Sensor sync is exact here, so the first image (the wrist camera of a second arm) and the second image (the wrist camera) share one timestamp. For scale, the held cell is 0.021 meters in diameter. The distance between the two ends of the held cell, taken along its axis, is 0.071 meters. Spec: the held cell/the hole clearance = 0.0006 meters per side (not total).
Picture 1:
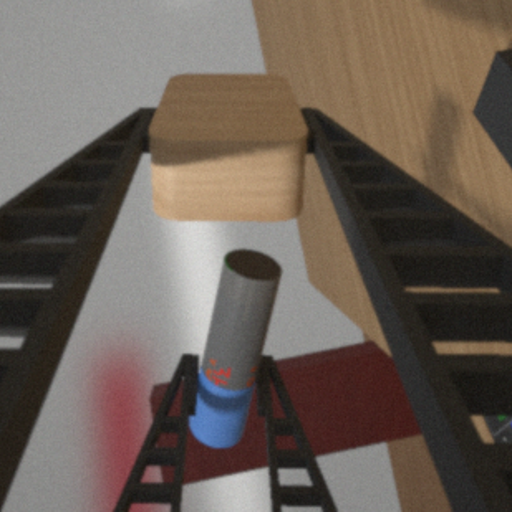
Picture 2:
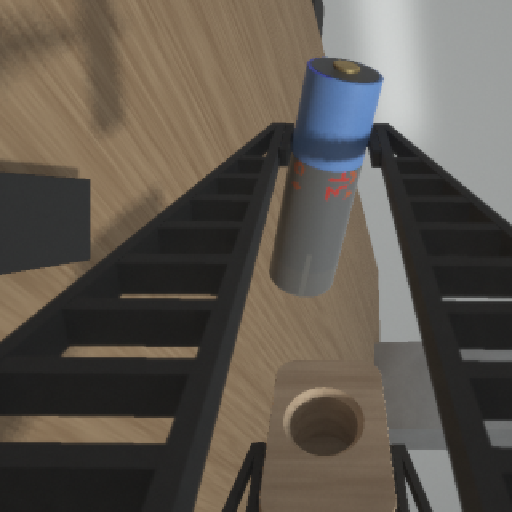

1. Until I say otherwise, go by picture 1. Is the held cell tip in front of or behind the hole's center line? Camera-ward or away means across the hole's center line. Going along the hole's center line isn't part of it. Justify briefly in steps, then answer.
Picture 1: leading end at (253, 263), hole at (232, 164)
Picture 2: leading end at (301, 274), hole at (323, 419)
Let g be the gap along the axis, d the offset away from picture 1's camera, and s the offset to the right in picture 1
s ≈ 7.1 mm
In picture 1 it looks 34.5 mm out along the axis: 0.91 g - 0.42 d + 0.01 s = 34.5
In picture 2 it looks 40.5 mm out along the axis: 0.67 g + 0.74 d - 0.02 s = 40.5
Solving: g = 44.6 mm, d = 14.6 mm
So: Behind

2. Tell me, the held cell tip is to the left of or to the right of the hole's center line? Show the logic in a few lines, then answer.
Leading end at (253, 263), hole at (232, 164)
Gap along the axis ≈ 44.8 mm
Pushed straight in, it lands at (256, 146)
Its miss has a component of 23.0 px to the right
Scale that way ≈ 3.24 px/mm
Offset = 23.0 / 3.24 = 7.1 mm
So: Right

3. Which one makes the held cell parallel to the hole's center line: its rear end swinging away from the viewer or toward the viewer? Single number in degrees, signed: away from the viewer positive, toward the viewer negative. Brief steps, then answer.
Leading end at (253, 263)
50 mm back along its center line: (226, 381)
If it were straight, that would be at (250, 373)
The difference has a component of 11.2 px toward the viewer
At about 2.14 px/mm, that's 11.2 / 2.14 = 5.2 mm
Its rear end leans asin(5.2 / 50) = 6° that way, so its leading end points away from the viewer
So: 6

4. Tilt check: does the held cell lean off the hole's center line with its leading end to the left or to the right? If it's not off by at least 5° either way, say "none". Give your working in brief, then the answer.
Leading end at (253, 263)
50 mm back along its center line: (226, 381)
If it were straight, that would be at (250, 373)
The difference has a component of 24.3 px to the left
At about 2.65 px/mm, that's 24.3 / 2.65 = 9.2 mm
Its rear end leans asin(9.2 / 50) = 11° that way, so its leading end points to the right
So: Right

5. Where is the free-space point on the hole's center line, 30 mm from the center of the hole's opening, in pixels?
(232, 250)

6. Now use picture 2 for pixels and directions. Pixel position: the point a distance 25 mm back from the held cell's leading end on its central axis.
(315, 209)

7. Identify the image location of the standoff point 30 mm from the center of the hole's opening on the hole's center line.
(324, 343)

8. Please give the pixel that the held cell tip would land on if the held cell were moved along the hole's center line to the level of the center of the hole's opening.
(302, 384)

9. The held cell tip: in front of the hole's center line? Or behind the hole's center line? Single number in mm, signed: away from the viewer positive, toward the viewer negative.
14.4
